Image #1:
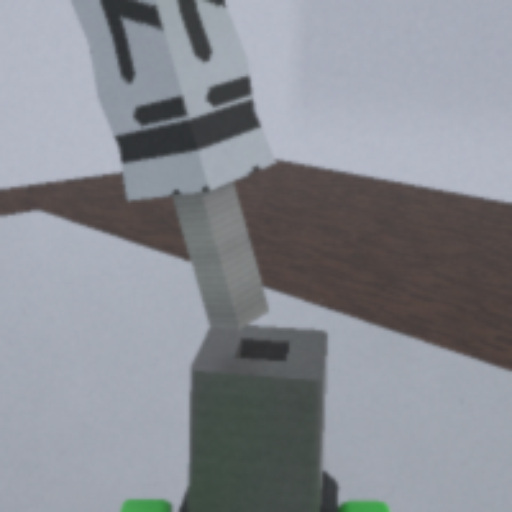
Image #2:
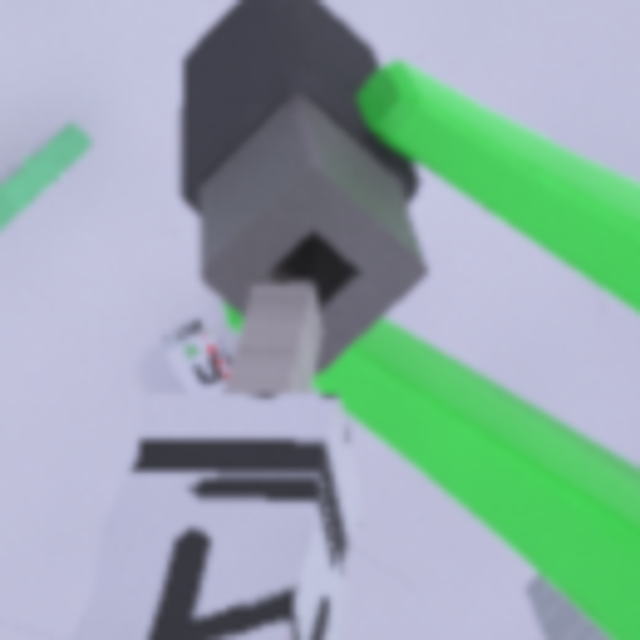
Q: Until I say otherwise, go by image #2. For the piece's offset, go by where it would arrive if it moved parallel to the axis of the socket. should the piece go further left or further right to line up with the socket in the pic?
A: further right
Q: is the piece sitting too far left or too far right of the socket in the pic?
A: too far left
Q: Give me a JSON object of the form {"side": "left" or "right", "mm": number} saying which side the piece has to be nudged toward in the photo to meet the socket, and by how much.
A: {"side": "right", "mm": 2}
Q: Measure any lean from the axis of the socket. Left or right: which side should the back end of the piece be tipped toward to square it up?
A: Right
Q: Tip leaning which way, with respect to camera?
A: Toward the camera.
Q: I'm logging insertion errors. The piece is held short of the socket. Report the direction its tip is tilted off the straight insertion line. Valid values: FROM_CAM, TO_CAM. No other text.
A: TO_CAM
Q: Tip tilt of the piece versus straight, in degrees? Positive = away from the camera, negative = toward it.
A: -10.6°
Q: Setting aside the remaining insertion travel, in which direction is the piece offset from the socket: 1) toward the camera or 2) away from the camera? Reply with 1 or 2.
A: 2
